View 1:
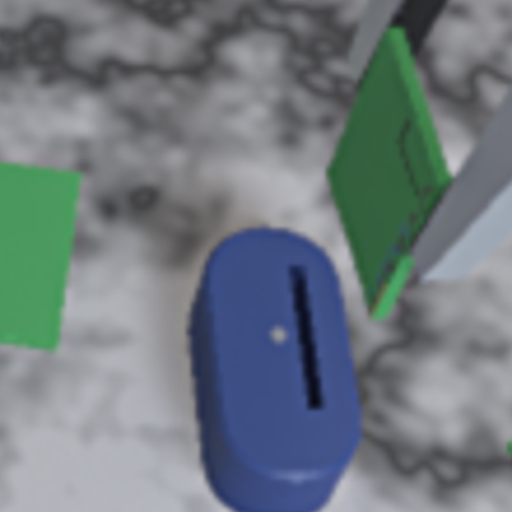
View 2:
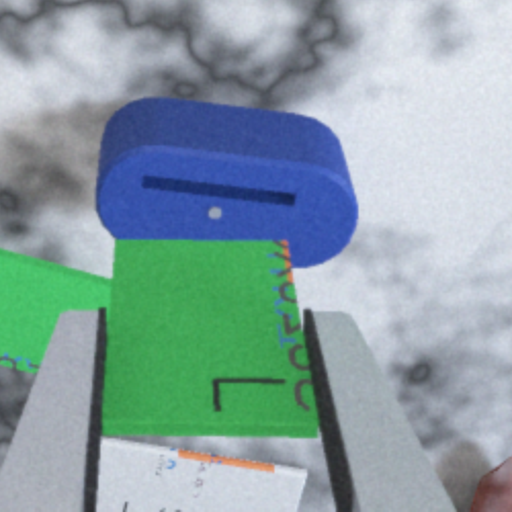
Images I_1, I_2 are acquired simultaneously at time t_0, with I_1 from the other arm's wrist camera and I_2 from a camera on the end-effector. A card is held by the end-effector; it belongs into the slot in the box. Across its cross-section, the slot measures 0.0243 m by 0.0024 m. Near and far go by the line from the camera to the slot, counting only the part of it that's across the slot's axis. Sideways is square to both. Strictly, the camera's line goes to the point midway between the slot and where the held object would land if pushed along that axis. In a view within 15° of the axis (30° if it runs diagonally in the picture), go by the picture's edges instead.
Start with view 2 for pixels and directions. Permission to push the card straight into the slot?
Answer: Not yet. Turn the card 8 degrees clockwise, as seen from its rear end. Move the card 3.1 mm right and 4.0 mm away from the camera. Then push it straight in.

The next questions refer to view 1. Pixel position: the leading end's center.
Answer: [354, 245]

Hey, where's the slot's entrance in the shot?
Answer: [306, 335]

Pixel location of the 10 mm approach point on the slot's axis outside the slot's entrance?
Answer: [321, 299]

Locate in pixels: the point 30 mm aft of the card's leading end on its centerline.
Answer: [415, 114]

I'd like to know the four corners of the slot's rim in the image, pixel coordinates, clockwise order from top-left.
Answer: [287, 264], [304, 264], [324, 410], [307, 410]

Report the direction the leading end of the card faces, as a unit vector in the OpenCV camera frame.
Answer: [-0.04, 0.45, 0.89]

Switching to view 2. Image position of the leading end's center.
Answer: [200, 245]

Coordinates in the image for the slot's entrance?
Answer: [218, 190]

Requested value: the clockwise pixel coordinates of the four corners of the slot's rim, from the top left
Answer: [142, 174], [296, 193], [293, 206], [141, 187]

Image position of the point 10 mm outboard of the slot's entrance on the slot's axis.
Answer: [221, 231]

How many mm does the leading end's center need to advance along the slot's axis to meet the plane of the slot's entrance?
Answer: 18.0 mm

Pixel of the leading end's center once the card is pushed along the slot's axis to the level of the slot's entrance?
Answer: [197, 169]

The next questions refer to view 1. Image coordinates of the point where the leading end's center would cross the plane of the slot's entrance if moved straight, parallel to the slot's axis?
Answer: [325, 312]
